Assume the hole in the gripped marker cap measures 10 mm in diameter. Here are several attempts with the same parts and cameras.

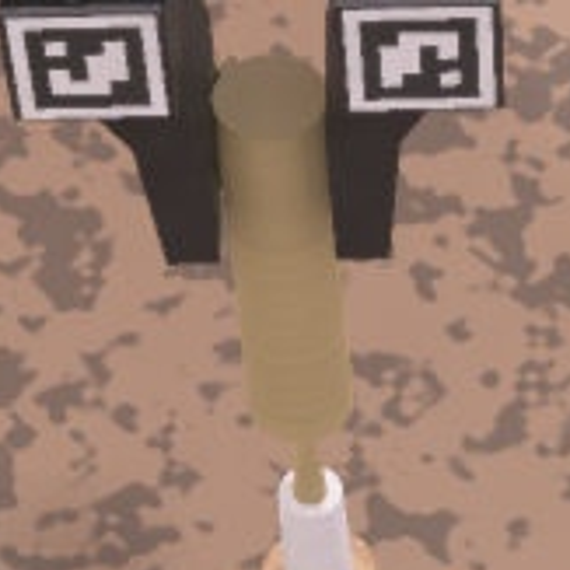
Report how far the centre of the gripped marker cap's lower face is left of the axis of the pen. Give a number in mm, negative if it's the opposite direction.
0

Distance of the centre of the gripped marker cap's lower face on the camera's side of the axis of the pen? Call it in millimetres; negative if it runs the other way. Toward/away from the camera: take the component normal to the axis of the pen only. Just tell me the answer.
0

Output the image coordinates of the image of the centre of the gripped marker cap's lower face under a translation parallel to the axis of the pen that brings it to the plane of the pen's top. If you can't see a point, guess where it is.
(304, 436)

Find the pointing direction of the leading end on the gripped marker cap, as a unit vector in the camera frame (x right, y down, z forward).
[0.00, 0.53, 0.85]

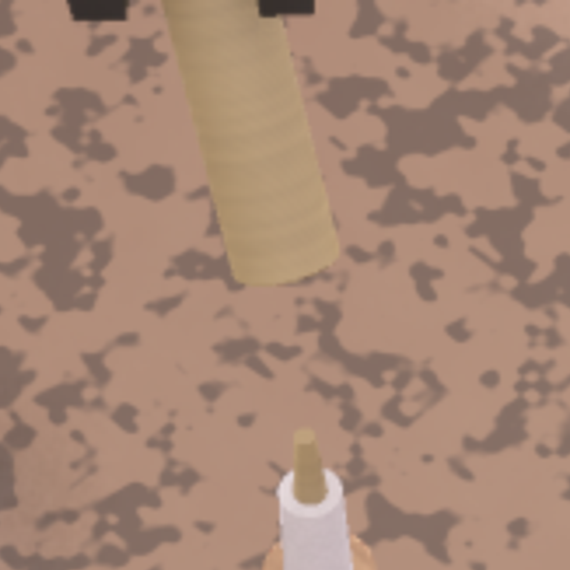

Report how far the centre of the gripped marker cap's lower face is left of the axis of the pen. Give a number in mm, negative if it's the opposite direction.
0

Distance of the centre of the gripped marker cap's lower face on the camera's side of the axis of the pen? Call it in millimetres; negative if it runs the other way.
0

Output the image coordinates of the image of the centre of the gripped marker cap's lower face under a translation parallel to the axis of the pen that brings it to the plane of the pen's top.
(304, 435)

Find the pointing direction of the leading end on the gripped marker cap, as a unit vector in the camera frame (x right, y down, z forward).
[0.20, 0.86, 0.46]

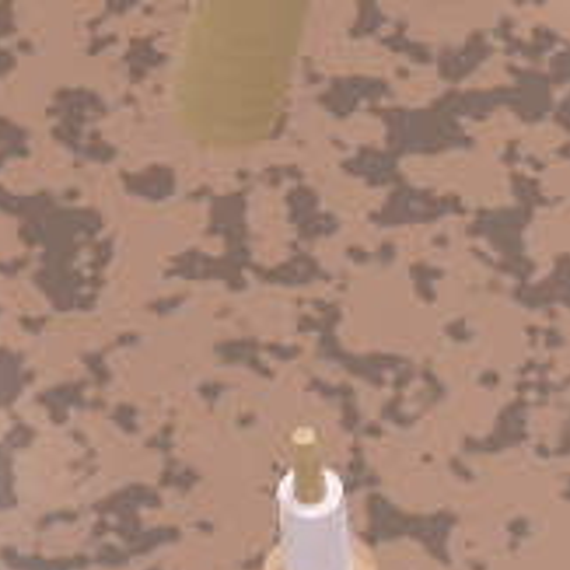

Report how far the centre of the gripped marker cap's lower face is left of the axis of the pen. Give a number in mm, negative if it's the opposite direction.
5

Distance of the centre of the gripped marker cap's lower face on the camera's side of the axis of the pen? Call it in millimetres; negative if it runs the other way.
-6

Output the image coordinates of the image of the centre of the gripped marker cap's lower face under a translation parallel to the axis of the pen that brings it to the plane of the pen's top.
(257, 404)

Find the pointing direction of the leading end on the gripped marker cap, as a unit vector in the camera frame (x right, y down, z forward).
[-0.25, 0.52, 0.81]

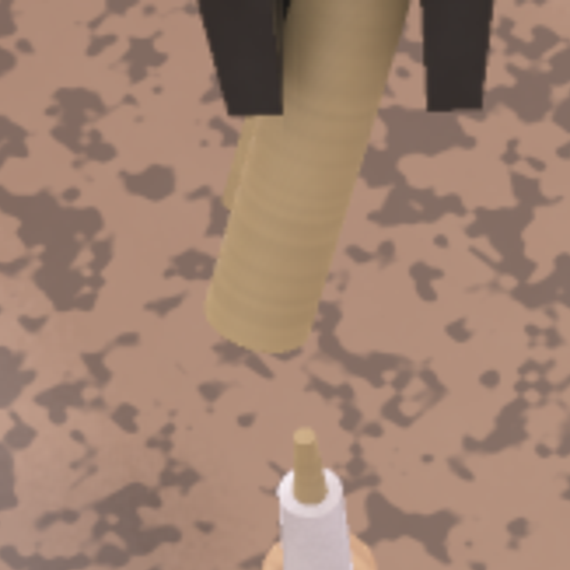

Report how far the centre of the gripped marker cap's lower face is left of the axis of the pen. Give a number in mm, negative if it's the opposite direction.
4

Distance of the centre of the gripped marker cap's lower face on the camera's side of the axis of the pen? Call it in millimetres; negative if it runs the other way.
2

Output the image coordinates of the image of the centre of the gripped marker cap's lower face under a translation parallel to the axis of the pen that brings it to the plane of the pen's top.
(271, 450)

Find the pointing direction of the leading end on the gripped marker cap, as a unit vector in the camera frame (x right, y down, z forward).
[-0.29, 0.73, 0.62]

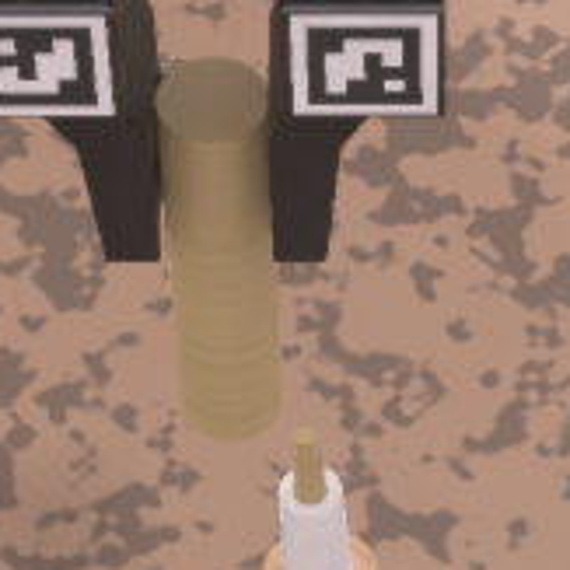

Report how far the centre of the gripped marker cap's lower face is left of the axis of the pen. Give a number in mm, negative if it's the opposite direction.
8

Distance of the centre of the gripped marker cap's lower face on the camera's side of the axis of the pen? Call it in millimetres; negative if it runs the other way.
-6

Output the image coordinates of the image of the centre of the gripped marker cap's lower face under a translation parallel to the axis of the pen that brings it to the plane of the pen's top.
(233, 406)

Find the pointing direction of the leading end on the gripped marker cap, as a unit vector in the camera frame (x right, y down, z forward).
[-0.03, 0.53, 0.84]

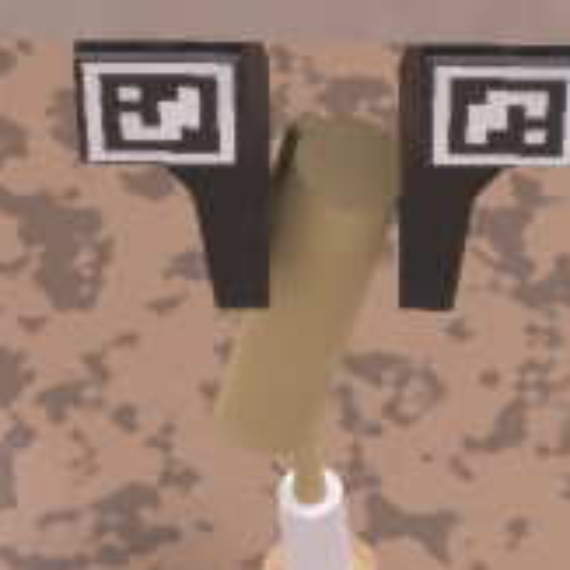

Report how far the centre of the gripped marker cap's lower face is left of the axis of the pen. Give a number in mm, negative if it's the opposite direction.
4

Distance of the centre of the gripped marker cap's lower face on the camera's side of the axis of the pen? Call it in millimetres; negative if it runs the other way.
-1

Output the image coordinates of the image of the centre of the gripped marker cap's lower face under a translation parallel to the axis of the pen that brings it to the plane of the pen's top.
(270, 431)

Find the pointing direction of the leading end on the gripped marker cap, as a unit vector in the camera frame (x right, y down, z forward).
[-0.24, 0.42, 0.88]

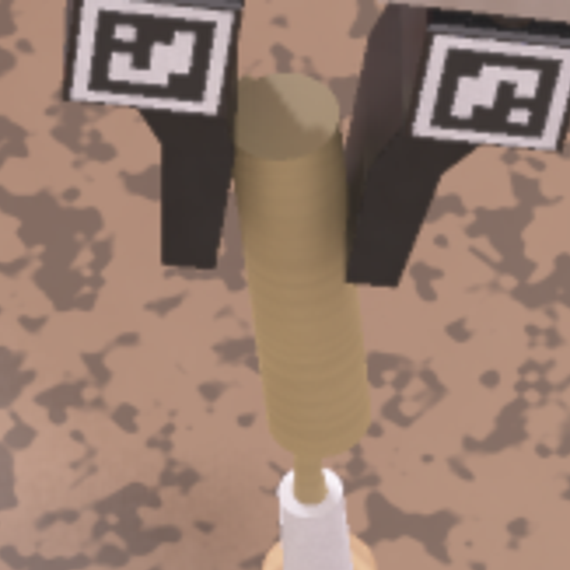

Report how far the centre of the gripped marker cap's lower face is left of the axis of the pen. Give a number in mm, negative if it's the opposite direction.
-2

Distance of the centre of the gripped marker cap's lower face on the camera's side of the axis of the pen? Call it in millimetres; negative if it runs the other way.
1

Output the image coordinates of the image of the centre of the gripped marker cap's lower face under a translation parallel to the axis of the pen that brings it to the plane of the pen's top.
(321, 438)

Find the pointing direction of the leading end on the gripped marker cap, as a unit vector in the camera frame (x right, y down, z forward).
[0.02, 0.53, 0.85]
